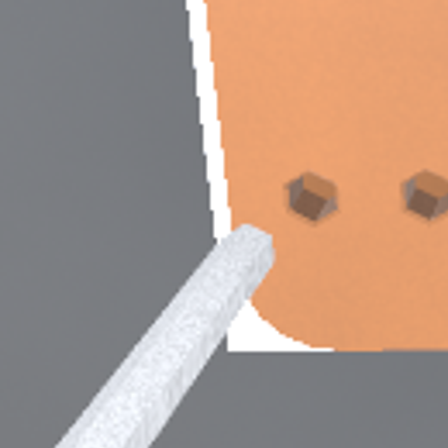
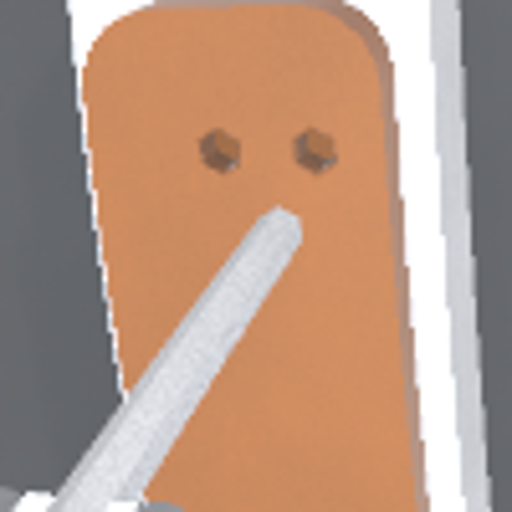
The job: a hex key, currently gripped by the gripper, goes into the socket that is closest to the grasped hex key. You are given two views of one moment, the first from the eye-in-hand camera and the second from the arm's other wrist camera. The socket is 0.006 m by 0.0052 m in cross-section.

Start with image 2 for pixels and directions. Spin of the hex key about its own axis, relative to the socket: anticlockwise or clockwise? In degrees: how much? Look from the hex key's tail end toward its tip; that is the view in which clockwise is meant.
Clockwise, 1°
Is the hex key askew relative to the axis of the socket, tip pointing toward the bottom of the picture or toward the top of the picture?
Up
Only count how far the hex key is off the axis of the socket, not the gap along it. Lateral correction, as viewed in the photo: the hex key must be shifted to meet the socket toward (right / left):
Left
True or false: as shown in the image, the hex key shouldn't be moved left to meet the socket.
False
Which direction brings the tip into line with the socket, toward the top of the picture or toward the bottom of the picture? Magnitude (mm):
Up, 3.2 mm
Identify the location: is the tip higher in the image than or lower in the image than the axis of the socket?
Lower
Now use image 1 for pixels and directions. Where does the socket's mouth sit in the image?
(311, 198)
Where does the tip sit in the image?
(249, 247)
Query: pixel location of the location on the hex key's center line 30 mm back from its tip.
(140, 396)
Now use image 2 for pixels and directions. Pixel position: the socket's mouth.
(313, 152)
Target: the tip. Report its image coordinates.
(281, 228)
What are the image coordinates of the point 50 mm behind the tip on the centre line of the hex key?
(124, 457)
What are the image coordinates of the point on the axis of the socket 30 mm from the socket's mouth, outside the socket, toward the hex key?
(242, 231)
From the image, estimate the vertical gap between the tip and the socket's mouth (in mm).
19.7 mm
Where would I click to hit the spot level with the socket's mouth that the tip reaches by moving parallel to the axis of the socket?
(323, 177)
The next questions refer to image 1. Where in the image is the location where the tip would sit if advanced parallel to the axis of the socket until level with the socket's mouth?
(299, 171)
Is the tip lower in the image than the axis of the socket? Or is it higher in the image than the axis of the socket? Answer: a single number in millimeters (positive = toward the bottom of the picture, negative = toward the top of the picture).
-3.2
